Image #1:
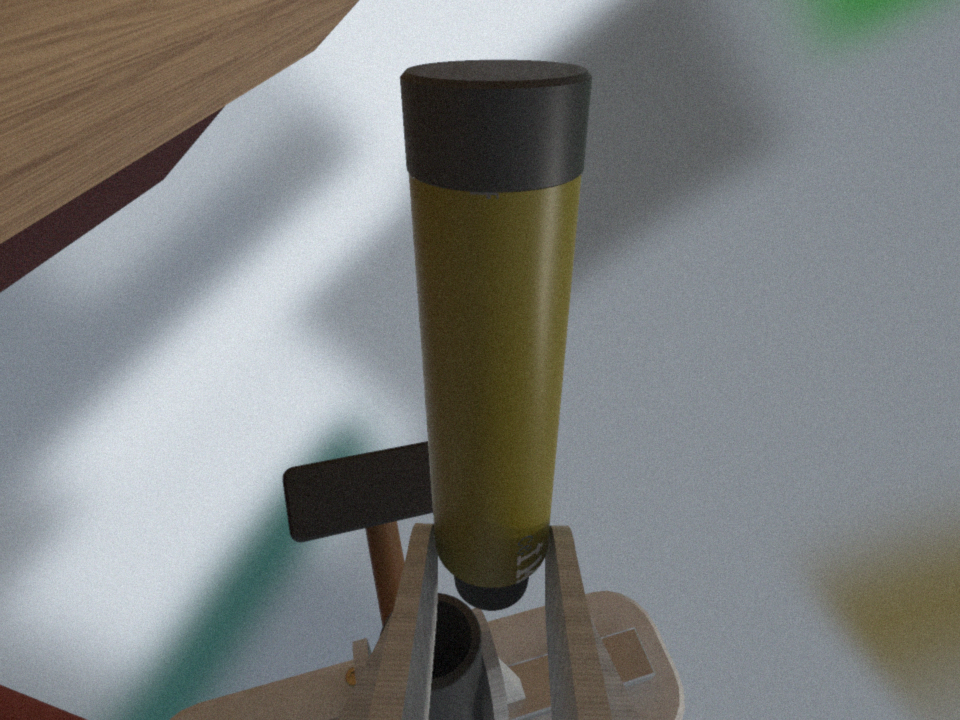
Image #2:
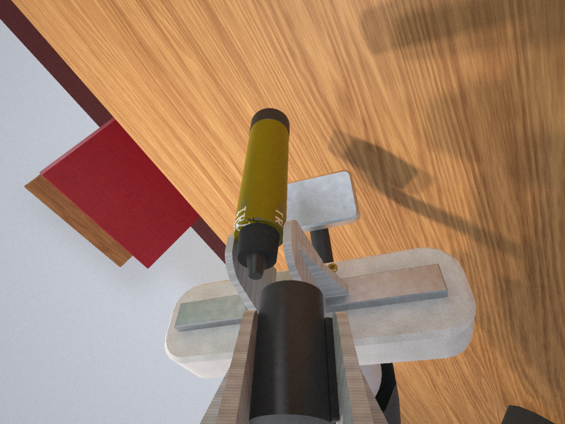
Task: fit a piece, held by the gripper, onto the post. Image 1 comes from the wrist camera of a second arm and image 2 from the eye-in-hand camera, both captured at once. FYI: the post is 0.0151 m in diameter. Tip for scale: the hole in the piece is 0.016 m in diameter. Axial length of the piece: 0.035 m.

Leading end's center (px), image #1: (430, 637)
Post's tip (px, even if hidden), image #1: (491, 599)
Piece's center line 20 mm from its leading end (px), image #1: (435, 690)
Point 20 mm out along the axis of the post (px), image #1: (490, 657)
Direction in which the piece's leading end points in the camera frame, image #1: [-0.01, -0.84, -0.55]
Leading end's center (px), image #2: (291, 296)
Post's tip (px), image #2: (255, 276)
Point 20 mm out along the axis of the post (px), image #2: (249, 335)
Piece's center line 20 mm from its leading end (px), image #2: (290, 362)
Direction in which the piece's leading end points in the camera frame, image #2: [0.03, -0.73, 0.68]
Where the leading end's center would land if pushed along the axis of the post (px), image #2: (291, 275)
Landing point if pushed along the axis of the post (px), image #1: (428, 614)
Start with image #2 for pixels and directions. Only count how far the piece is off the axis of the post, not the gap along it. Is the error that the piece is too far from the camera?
No
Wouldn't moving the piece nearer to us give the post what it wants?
No
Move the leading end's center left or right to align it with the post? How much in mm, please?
12.0 mm left
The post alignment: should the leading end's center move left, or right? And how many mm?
12.0 mm left
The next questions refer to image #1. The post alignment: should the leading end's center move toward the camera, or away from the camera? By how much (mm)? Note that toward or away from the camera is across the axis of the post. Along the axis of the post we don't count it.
2.2 mm away
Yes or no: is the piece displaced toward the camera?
Yes
